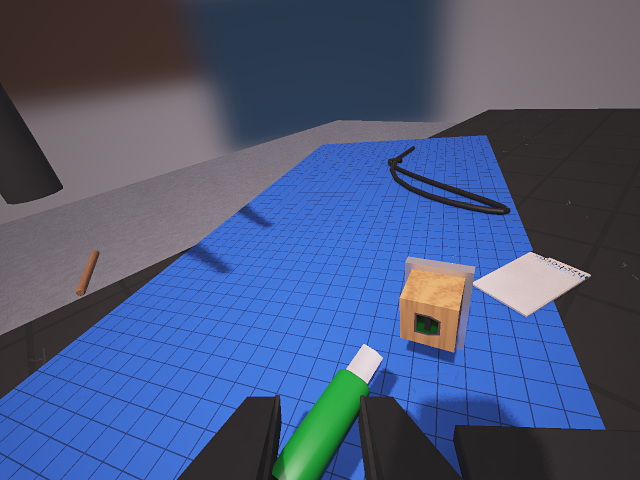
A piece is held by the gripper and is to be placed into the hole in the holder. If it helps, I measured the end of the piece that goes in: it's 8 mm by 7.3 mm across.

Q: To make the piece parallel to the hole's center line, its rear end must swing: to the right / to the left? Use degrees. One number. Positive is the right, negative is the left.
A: 8.0

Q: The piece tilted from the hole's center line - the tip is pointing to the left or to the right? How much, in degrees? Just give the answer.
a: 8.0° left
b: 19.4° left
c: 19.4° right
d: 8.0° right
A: d

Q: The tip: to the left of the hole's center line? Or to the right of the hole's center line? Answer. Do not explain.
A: left

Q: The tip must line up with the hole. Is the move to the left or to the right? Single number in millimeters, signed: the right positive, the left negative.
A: 14

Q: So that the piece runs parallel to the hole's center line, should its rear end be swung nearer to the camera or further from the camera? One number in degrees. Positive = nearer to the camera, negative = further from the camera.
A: 2.1

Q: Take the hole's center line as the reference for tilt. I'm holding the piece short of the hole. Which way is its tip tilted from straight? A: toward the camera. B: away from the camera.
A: A

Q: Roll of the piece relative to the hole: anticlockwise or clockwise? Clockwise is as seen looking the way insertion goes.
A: clockwise

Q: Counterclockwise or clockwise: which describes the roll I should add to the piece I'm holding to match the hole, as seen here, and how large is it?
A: Counterclockwise, 13.4°.
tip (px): (372, 356)
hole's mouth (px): (427, 325)
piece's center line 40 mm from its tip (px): (296, 473)
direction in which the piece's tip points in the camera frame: [0.58, -0.47, 0.66]

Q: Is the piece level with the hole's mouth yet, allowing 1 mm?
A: no
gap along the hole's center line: 23 mm
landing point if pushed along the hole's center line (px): (391, 310)
